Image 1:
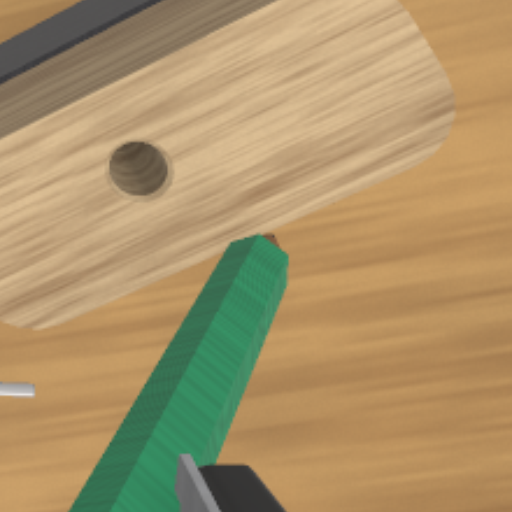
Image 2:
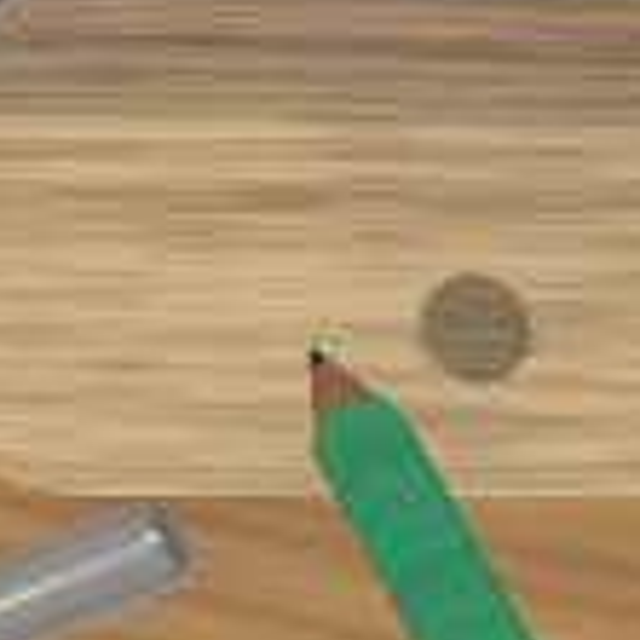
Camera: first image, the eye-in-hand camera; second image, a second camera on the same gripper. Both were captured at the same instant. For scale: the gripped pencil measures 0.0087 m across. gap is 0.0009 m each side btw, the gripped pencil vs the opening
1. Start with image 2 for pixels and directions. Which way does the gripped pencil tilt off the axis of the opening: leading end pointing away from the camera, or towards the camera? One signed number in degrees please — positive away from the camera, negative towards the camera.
-10
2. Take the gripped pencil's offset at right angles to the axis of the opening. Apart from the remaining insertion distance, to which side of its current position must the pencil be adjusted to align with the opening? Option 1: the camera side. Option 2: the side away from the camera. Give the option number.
2
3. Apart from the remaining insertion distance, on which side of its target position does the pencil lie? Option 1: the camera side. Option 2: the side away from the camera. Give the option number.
1
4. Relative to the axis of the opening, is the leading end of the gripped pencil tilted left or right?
left
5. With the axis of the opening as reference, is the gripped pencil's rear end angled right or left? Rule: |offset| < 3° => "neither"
right
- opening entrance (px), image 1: (138, 170)
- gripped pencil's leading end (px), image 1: (271, 236)
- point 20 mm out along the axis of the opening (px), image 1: (160, 210)
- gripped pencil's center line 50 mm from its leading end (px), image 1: (198, 383)
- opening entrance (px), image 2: (477, 336)
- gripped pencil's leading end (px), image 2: (314, 353)
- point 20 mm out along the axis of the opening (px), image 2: (473, 427)
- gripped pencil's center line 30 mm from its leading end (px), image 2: (438, 579)
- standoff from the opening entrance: 24.7 mm
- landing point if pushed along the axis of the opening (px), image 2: (332, 243)
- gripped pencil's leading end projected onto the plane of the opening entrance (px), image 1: (228, 182)
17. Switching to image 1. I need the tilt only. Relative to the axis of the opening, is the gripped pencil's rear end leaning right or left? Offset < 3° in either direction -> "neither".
left
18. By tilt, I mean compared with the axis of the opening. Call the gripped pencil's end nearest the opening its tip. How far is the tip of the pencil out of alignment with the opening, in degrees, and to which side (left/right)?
25 degrees, right
